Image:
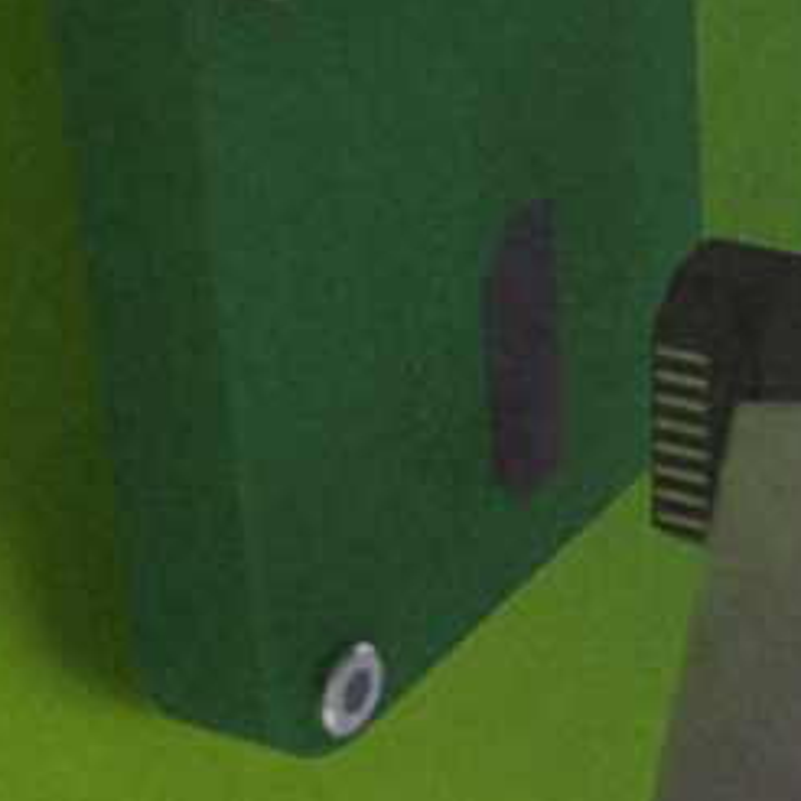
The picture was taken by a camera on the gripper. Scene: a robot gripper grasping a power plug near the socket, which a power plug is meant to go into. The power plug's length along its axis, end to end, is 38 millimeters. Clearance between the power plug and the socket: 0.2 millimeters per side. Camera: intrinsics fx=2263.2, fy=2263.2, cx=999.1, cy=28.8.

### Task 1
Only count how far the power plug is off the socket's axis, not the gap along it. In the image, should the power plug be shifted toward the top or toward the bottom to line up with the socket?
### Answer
Toward the top
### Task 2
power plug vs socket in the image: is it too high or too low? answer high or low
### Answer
low
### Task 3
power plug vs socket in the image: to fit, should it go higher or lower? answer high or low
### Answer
high
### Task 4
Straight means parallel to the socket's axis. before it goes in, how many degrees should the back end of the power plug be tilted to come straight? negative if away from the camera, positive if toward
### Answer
+4°
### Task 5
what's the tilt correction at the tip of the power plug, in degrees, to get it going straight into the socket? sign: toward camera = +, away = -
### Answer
-4°
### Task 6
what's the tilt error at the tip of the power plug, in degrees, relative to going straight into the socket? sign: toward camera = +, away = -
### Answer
+4°
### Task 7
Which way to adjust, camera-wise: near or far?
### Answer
Near.
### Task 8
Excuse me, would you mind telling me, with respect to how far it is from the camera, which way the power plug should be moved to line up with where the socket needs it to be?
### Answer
Nearer the camera
